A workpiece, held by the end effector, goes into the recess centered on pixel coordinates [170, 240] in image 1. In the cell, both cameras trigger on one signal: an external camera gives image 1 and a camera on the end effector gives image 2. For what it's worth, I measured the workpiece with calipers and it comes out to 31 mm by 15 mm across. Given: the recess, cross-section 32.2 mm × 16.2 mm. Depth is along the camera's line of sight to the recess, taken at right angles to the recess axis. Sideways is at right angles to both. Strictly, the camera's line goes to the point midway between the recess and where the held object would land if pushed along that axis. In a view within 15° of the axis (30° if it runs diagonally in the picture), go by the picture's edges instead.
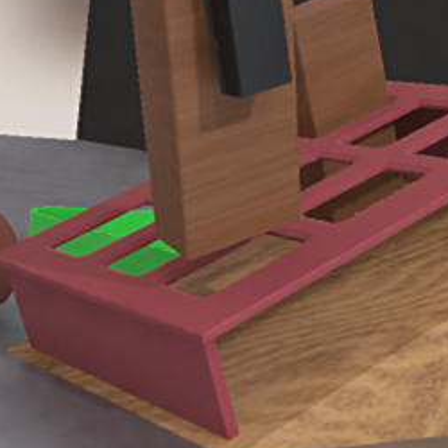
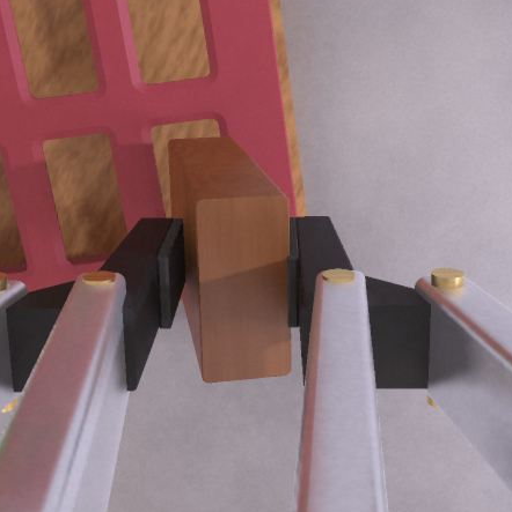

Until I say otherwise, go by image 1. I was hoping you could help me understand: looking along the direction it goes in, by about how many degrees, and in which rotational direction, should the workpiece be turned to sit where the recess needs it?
6.8° counterclockwise
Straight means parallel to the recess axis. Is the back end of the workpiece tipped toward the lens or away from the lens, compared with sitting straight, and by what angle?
Toward the lens, 7.0°
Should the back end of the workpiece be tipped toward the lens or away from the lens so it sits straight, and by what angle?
Away from the lens, 7.0°
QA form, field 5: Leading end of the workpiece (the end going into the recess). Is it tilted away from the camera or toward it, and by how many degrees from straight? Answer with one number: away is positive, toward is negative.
7.0°
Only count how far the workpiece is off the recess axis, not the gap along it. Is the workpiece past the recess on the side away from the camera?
No
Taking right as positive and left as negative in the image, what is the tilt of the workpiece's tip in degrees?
-8.3°
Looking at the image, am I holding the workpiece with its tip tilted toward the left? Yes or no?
Yes
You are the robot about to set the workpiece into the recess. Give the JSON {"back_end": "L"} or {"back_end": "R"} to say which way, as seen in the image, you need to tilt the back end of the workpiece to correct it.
{"back_end": "L"}
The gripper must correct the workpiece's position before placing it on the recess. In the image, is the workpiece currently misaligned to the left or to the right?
To the right
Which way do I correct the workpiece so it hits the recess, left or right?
left
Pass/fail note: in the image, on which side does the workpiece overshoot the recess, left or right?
Right
